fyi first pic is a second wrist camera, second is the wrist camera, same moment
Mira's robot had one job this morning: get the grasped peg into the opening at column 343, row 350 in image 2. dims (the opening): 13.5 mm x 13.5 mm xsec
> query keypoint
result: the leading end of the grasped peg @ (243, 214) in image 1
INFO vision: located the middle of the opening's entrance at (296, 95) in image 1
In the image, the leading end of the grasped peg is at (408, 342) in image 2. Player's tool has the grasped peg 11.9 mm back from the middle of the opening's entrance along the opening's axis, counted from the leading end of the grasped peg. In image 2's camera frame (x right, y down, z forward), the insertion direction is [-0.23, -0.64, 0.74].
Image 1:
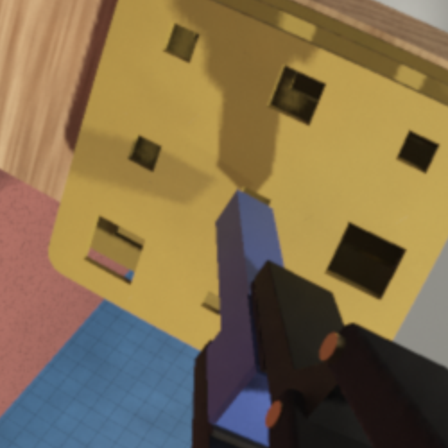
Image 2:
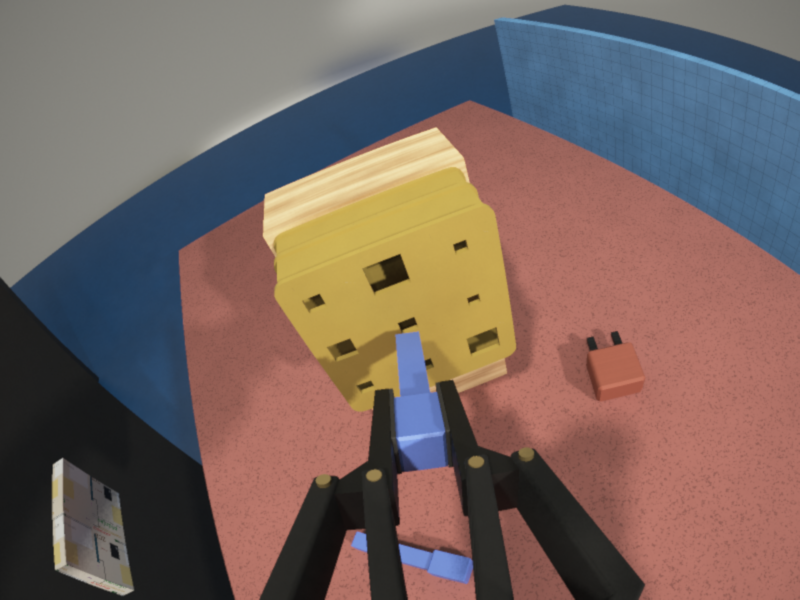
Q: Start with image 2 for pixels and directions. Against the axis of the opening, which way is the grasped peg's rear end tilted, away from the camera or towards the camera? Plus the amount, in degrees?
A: towards, 22°
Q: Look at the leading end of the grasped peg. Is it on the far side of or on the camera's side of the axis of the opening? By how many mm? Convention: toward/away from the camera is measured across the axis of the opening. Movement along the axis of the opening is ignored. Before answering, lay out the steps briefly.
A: Image 2: tip at (408, 342), opening at (343, 350)
Image 1: tip at (243, 214), opening at (296, 95)
Let g be the gap along the axis, d the offset away from image 2's camera, and s the offset to the right in image 2
s ≈ 34.1 mm
In image 2 it looks 2.6 mm out along the axis: 0.74 g + 0.67 d - 0.06 s = 2.6
In image 1 it looks 16.7 mm across the axis (down is positive): -0.95 d + 0.32 s = 16.7
Solving: g = 11.8 mm, d = -6.1 mm
Answer: camera's side, 6.1 mm
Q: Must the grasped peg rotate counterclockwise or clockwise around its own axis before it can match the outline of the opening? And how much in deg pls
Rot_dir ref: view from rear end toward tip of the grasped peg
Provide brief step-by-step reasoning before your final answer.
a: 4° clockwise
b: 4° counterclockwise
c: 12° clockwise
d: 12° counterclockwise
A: Across its tip, its midline runs from (398, 344) to (418, 341)
Matched to the opening, that would run from (398, 346) to (418, 339)
So it's rolled about 12° clockwise
Answer: d
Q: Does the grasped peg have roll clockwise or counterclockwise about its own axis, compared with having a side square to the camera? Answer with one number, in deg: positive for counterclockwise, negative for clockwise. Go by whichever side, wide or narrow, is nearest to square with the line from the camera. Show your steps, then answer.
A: Across its tip, its midline runs from (398, 344) to (418, 341)
Square to the camera, that would run from (398, 344) to (418, 341)
So it's rolled about 0°
Answer: 0
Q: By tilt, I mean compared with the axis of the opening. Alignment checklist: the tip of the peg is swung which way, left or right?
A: right
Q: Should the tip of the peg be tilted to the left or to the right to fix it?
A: The tip should be tilted to the left.
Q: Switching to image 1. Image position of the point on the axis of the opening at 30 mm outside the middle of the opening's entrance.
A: (262, 122)
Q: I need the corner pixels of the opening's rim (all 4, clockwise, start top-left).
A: (282, 64), (326, 83), (309, 126), (266, 106)
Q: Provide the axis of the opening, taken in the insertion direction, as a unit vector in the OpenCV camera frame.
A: [0.35, -0.27, 0.90]
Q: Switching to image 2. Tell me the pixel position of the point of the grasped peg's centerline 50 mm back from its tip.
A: (415, 397)
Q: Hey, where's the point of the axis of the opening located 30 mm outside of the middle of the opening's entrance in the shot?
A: (351, 394)
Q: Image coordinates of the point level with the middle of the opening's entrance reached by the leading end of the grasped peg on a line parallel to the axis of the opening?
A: (403, 326)
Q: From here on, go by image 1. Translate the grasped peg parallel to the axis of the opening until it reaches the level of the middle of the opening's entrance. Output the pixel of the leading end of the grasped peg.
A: (257, 199)
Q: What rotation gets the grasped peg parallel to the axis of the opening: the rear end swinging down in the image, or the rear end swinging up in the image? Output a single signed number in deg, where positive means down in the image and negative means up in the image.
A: -4
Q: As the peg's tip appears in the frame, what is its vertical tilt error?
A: Tip tilted up
